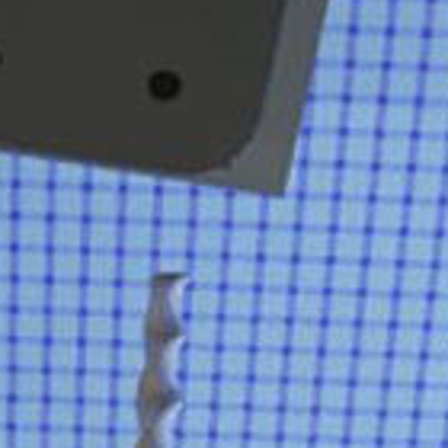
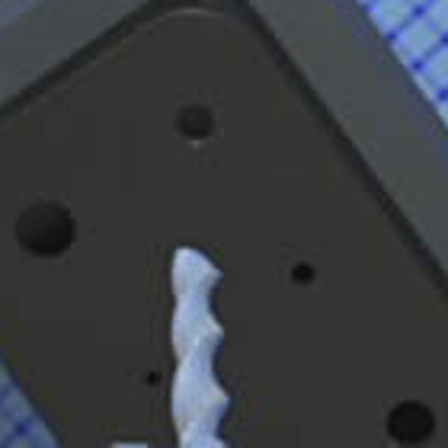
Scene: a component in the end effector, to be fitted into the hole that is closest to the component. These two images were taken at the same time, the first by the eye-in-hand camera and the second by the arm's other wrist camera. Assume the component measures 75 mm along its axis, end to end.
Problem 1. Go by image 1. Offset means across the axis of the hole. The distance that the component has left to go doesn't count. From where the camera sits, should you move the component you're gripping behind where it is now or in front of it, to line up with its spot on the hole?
In front
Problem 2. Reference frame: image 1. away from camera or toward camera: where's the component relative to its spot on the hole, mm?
away from camera, 3.5 mm
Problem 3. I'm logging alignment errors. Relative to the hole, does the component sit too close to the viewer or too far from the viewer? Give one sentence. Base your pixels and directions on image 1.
It sits too far from the viewer.
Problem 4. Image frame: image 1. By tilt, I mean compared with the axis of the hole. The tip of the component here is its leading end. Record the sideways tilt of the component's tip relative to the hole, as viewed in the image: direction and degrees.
Right, 3°
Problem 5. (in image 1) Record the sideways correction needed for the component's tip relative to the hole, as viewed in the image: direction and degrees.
Left, 3°
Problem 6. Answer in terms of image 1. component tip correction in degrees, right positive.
-3
